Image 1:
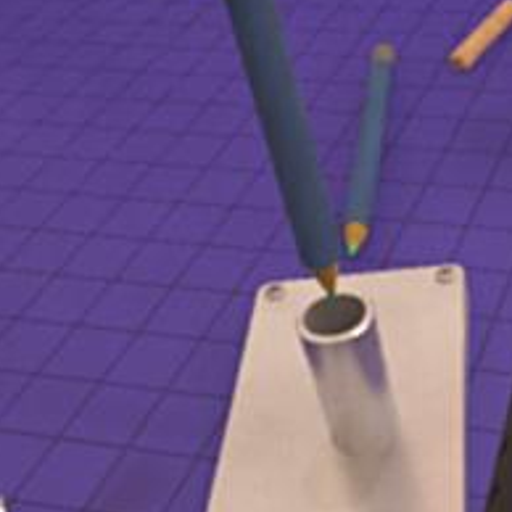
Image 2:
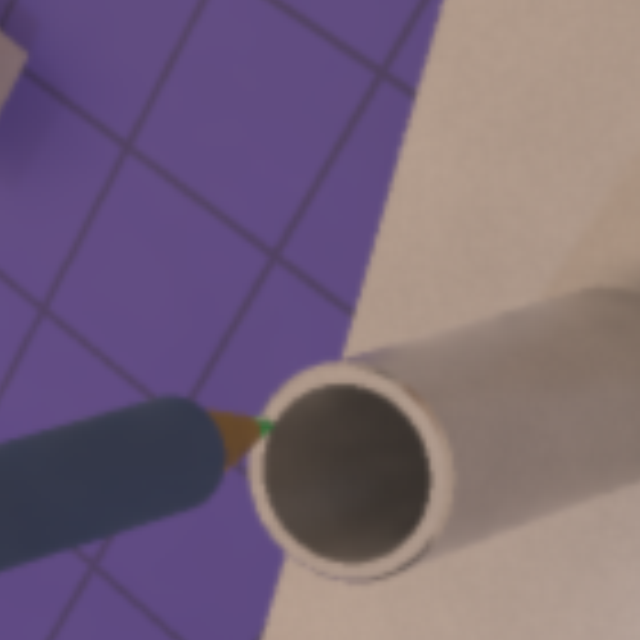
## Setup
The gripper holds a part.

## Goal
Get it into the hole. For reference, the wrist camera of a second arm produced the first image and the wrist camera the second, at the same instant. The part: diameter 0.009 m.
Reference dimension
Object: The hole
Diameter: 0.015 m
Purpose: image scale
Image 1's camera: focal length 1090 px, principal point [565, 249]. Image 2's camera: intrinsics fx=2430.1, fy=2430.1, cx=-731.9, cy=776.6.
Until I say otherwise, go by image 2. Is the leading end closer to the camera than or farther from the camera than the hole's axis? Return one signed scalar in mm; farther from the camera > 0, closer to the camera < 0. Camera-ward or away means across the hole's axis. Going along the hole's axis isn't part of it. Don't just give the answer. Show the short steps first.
Image 2: leading end at [268, 424], hole at [344, 474]
Image 1: leading end at [333, 298], hole at [334, 314]
Let g be the gap along the axis, d the offset away from image 2's camera, and s the offset downward in image 2
s ≈ -5.7 mm
In image 2 it looks 4.0 mm out along the axis: 0.56 g + 0.83 d + 0.02 s = 4.0
In image 1 it looks 0.6 mm across the axis (right is positive): 0.93 d - 0.36 s = 0.6
Solving: g = 9.7 mm, d = -1.6 mm
Answer: -1.6
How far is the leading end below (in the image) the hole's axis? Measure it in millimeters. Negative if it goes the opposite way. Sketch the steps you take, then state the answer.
Leading end at [268, 424], hole at [344, 474]
Gap along the axis ≈ 9.5 mm
Pushed straight in, it lands at [339, 402]
Its miss has a component of 69.8 px up in the image
Scale that way ≈ 12.27 px/mm
Offset = 69.8 / 12.27 = 5.7 mm
Answer: -5.7
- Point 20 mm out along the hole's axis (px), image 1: [315, 247]
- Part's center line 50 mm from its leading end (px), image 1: [279, 105]
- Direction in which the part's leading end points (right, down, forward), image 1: [0.07, 0.78, 0.62]
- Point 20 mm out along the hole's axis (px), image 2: [193, 525]
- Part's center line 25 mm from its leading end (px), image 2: [65, 487]
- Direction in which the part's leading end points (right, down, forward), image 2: [0.81, -0.26, 0.52]
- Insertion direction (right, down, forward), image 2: [0.81, -0.26, 0.52]
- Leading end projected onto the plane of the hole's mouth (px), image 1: [341, 329]
